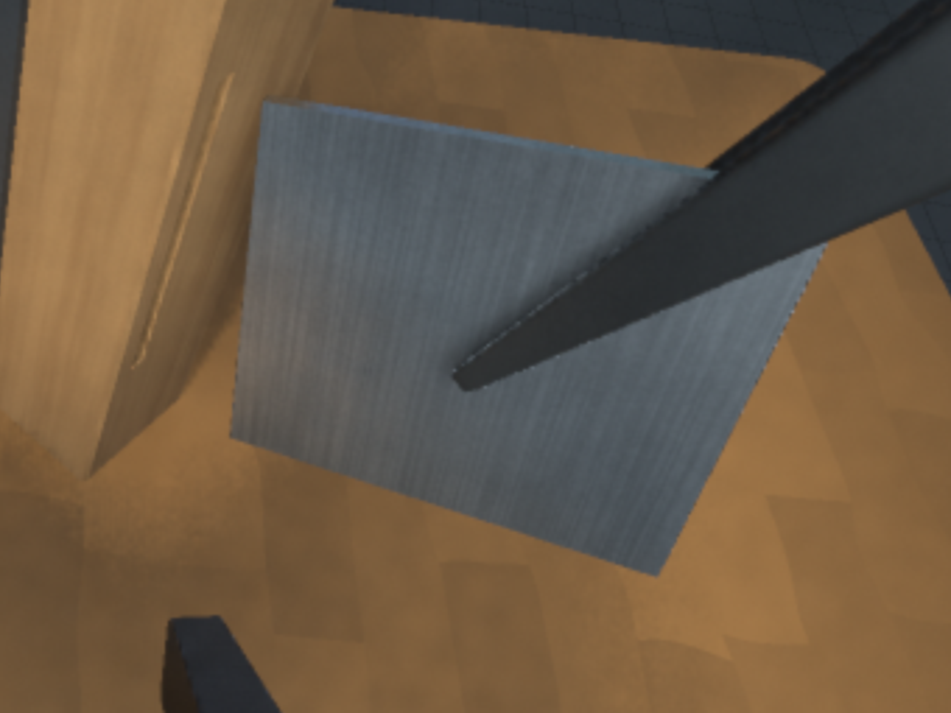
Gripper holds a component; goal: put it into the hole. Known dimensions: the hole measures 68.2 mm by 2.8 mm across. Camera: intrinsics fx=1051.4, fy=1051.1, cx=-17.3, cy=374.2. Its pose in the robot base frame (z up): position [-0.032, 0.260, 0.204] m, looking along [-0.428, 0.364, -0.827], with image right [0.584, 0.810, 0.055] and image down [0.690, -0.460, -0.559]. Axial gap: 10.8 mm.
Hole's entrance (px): (174, 245)
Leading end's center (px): (246, 286)
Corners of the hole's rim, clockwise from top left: (218, 85), (231, 76), (142, 359), (132, 367)
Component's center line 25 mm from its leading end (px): (397, 325)
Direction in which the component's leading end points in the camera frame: [-0.85, -0.28, 0.45]
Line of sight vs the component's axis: 75°
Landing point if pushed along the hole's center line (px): (196, 249)
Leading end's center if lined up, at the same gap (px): (225, 284)

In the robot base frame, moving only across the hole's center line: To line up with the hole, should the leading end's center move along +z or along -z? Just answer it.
+z

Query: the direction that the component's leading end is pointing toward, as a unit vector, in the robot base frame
[-0.88, -0.39, -0.26]

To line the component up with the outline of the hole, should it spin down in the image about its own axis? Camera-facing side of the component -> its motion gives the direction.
Yes

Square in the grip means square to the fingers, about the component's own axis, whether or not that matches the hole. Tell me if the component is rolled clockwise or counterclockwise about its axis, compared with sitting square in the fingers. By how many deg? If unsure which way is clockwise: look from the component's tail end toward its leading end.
11° counterclockwise

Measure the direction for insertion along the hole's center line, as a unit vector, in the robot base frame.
[-0.99, -0.15, 0.00]

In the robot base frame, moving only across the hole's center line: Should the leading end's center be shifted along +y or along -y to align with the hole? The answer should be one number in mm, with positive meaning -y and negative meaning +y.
8.4

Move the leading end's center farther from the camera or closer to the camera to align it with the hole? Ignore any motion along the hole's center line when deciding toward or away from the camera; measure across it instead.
Closer

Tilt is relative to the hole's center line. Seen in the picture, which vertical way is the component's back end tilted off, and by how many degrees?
Up, 21°

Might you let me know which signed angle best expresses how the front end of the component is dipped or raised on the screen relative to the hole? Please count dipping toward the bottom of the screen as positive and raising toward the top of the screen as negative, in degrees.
+21°
